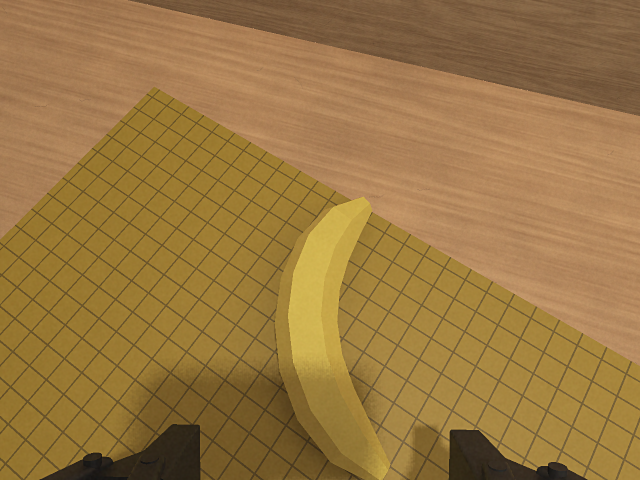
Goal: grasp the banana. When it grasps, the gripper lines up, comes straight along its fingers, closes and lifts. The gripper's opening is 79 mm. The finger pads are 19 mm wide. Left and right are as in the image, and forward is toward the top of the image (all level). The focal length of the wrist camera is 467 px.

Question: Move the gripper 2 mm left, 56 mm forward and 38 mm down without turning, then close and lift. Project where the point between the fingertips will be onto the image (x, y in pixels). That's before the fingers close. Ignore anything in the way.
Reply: (320, 313)

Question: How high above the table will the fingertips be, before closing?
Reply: 13 mm

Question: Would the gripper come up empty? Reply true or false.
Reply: false

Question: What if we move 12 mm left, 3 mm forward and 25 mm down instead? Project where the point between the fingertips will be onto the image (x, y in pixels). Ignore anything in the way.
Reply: (290, 446)

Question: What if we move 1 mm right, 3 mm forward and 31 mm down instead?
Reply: (327, 444)
